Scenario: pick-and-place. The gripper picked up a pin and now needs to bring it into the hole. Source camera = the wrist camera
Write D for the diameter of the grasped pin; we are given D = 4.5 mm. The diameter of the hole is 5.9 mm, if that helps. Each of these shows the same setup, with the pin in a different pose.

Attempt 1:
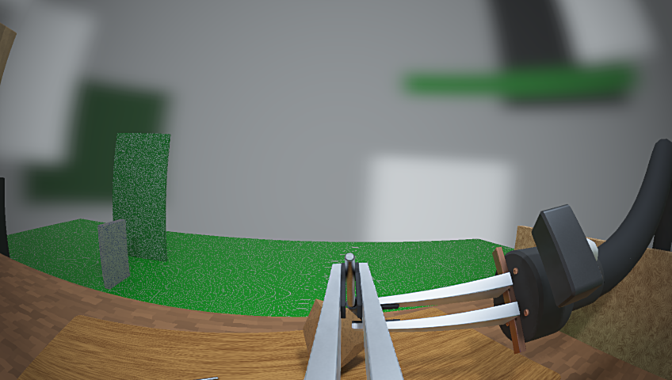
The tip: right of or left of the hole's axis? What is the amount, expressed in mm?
0.0 mm

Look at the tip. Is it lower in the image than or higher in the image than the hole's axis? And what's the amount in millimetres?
Lower, 1.6 mm

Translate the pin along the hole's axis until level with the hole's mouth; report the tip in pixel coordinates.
(352, 305)

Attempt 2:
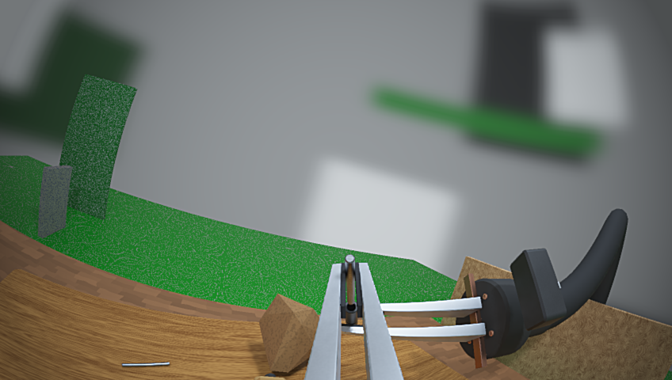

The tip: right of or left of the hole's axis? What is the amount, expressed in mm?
0.0 mm

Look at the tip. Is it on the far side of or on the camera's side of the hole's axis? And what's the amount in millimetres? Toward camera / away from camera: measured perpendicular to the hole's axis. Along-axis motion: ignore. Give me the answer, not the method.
Far side, 0.5 mm

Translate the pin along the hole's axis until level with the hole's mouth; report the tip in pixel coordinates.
(351, 306)

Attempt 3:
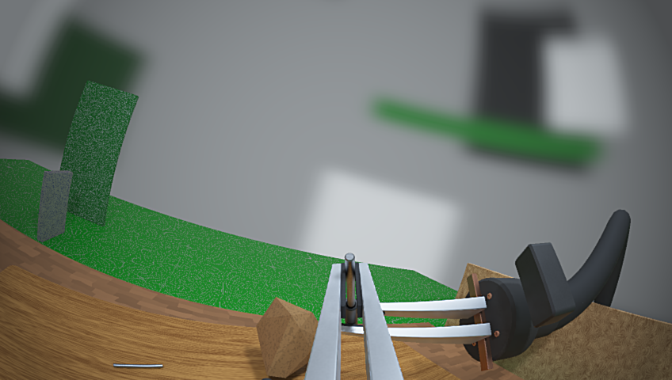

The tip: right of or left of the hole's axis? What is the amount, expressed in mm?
Right, 0.3 mm

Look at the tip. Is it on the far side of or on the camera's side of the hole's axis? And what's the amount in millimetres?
0.0 mm

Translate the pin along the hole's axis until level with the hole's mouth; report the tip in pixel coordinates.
(351, 304)

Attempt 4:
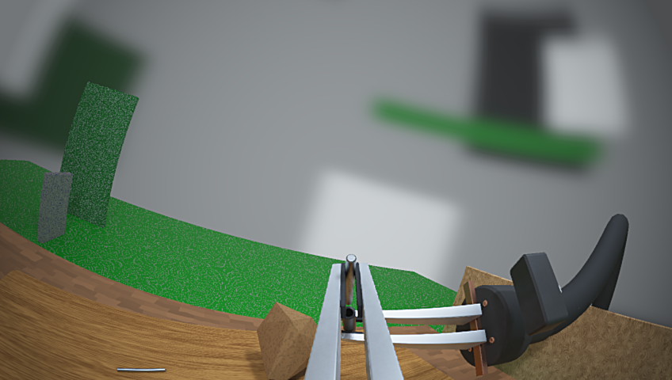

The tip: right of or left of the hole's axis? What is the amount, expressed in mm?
Right, 0.3 mm

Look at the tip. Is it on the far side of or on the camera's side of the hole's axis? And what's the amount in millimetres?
Far side, 3.9 mm

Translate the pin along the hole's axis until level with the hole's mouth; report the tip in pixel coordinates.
(348, 307)
